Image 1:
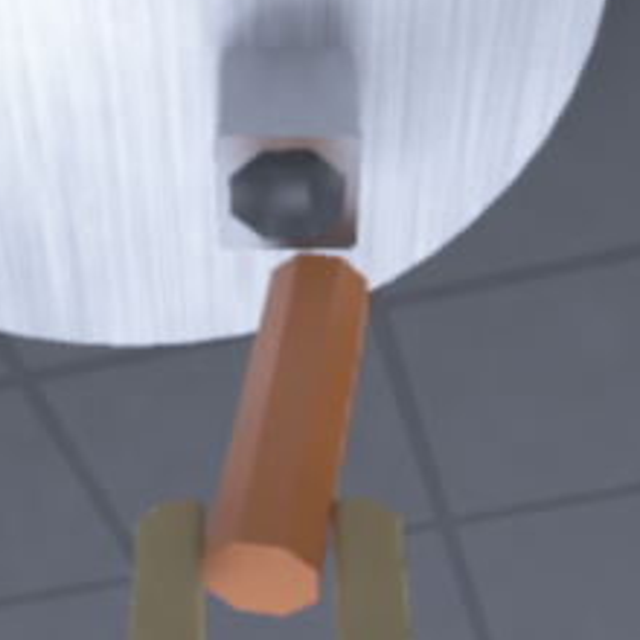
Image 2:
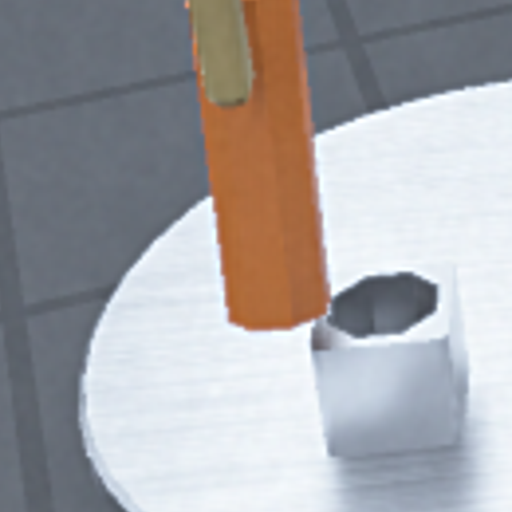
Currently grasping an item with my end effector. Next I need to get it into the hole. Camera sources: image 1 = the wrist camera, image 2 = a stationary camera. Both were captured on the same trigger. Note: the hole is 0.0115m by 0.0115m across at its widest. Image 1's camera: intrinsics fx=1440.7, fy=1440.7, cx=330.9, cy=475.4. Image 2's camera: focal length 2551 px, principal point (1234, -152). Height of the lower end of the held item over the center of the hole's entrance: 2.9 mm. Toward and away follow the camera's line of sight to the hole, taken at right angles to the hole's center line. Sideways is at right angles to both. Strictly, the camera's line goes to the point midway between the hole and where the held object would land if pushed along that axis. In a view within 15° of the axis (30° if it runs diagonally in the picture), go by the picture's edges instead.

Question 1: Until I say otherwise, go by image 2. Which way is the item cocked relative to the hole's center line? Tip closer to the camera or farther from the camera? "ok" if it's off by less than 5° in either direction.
Closer
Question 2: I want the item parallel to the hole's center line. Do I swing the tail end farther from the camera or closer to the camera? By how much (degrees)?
9° closer
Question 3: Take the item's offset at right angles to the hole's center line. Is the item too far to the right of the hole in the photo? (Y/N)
N
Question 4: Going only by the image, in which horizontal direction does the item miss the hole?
Leftward
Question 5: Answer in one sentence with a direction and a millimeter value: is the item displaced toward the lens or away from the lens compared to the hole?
It is displaced 1 mm toward the lens.
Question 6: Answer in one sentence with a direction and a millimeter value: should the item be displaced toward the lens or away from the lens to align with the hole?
It should be displaced 1 mm away from the lens.
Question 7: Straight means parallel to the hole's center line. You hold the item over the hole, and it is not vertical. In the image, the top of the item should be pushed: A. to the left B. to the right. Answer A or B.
A
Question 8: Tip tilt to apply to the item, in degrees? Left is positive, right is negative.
-3°
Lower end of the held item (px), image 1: (319, 289)
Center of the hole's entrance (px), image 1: (287, 195)
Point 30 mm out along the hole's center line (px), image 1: (293, 425)
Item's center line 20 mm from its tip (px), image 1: (290, 434)
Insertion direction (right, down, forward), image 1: [-0.04, -0.78, 0.63]
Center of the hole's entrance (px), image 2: (383, 304)
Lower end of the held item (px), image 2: (280, 310)
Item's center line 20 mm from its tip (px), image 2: (259, 136)
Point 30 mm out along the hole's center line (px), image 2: (347, 68)
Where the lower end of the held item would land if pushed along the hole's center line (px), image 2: (284, 332)
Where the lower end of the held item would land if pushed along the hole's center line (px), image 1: (318, 270)
